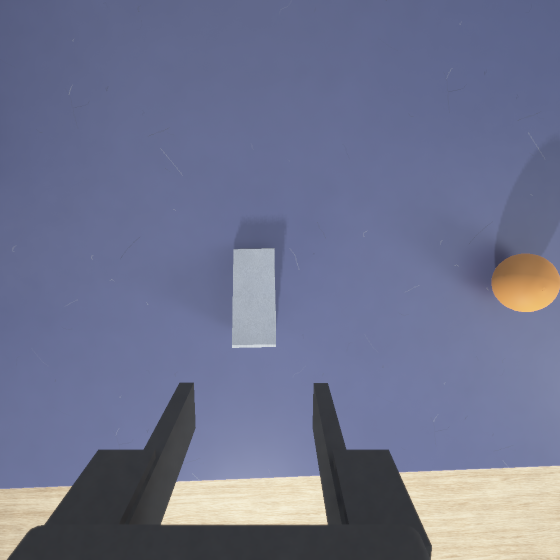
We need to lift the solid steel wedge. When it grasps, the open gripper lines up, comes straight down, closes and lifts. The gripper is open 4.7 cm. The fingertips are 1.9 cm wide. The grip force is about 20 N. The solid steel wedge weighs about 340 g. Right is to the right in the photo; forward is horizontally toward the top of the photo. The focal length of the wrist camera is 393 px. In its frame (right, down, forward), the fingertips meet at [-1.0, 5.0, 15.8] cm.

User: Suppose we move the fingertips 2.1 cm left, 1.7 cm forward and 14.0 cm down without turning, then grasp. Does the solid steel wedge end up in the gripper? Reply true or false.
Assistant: false

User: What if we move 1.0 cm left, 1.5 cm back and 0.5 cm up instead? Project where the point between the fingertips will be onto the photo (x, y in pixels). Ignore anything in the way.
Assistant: [229, 445]

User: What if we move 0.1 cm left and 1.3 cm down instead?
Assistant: [252, 388]
